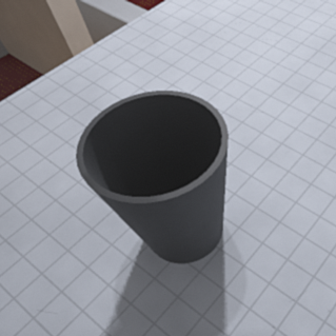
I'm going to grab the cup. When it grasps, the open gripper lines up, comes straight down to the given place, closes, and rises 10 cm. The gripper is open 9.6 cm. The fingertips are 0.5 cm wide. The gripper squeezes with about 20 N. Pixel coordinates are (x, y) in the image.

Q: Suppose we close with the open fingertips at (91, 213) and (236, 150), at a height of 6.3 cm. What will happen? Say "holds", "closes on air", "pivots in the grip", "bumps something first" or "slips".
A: holds
